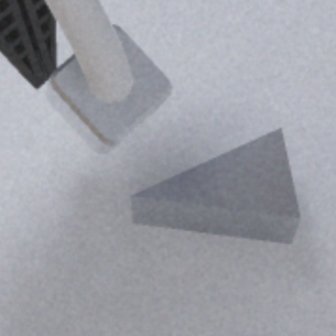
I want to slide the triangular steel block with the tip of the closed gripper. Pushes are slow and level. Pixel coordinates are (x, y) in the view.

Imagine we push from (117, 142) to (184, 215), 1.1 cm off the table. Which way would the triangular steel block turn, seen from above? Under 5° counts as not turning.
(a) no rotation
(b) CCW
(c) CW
b
